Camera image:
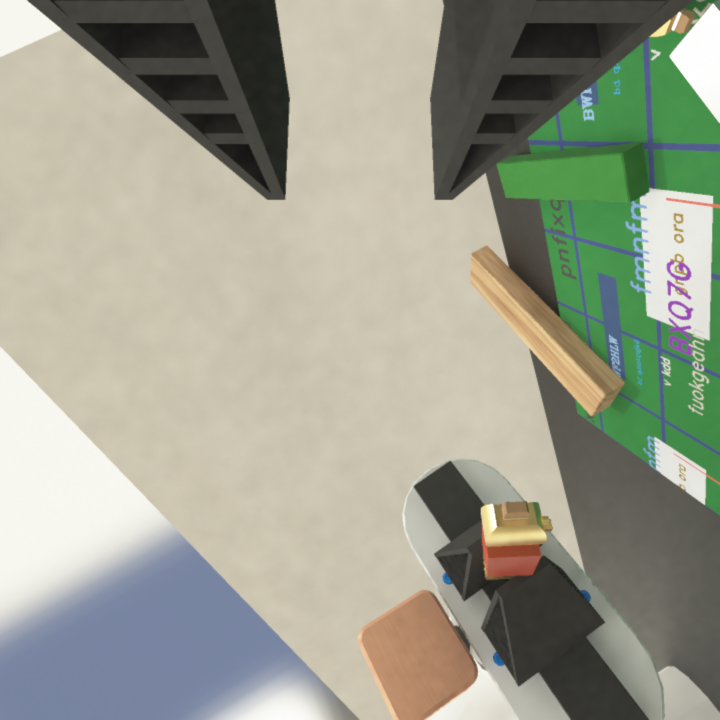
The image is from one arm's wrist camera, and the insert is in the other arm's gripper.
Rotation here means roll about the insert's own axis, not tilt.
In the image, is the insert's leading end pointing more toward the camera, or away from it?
toward

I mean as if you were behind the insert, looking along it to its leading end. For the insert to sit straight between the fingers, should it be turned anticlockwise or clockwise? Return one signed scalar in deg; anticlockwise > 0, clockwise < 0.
-29

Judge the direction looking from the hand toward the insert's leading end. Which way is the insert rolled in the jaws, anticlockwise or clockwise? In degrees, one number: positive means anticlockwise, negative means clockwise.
+29
